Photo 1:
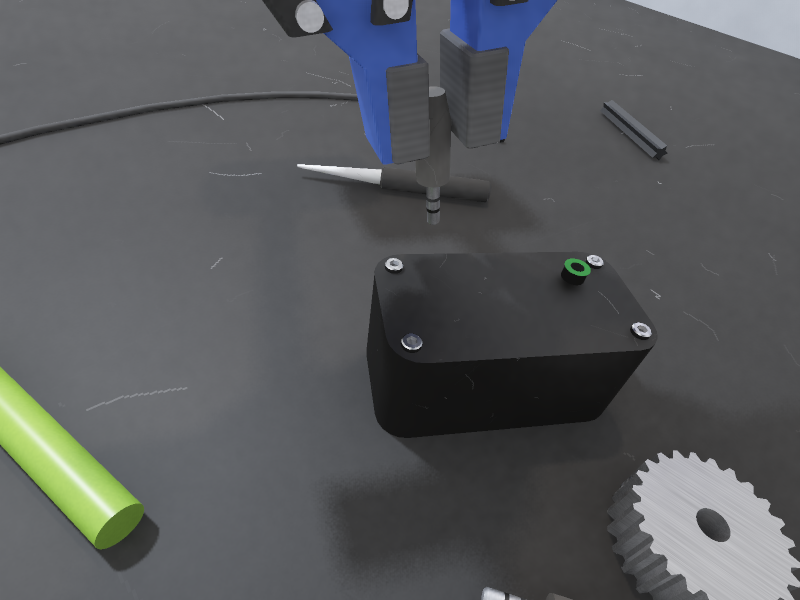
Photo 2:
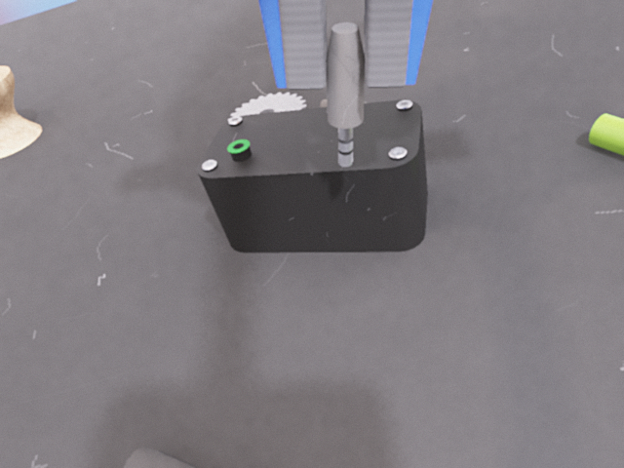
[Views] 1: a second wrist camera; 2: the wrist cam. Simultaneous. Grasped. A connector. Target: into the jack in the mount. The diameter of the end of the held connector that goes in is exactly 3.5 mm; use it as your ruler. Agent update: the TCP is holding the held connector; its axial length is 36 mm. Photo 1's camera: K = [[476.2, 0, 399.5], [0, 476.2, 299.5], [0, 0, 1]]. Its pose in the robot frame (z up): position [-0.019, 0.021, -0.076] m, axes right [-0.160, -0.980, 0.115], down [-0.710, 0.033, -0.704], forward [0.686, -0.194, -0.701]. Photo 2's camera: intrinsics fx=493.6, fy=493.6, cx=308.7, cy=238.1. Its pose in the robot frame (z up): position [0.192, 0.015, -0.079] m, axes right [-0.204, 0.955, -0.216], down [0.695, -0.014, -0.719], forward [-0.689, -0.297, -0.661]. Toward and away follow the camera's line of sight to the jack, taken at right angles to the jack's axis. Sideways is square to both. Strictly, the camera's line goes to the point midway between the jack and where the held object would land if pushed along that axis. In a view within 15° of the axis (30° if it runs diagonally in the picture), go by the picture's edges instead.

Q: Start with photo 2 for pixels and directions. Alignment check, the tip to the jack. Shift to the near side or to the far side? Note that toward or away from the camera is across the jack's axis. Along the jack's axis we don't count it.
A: Far side

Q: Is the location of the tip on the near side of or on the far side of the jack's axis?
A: Near side

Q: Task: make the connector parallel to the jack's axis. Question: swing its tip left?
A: No

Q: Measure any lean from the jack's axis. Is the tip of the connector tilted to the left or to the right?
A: The tip is tilted to the left.

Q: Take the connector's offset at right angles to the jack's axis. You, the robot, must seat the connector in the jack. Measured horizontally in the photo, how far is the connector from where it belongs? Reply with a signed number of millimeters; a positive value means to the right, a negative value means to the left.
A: +28 mm

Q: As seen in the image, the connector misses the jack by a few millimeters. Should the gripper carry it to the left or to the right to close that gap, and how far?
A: To the left, 28 mm

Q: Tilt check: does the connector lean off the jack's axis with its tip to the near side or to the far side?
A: Far side
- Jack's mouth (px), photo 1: (577, 267)
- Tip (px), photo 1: (433, 222)
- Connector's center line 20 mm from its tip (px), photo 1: (432, 157)
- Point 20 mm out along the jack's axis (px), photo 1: (608, 205)
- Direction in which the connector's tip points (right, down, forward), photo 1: [0.05, 0.70, 0.71]
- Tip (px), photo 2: (345, 164)
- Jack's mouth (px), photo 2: (238, 146)
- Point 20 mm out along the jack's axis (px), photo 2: (217, 88)
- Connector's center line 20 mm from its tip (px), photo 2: (345, 96)
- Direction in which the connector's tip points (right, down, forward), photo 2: [0.05, 0.70, 0.71]
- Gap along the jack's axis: 3 mm
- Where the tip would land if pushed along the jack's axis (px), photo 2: (347, 172)
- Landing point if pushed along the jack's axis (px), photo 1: (431, 229)

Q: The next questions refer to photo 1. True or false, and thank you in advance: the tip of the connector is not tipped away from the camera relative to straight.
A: False

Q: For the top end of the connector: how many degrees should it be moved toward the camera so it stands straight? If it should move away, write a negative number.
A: -4.0°

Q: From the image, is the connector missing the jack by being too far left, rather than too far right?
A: Yes

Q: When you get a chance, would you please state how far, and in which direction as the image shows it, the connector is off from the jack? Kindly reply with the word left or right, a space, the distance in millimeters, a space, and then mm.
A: left 41 mm
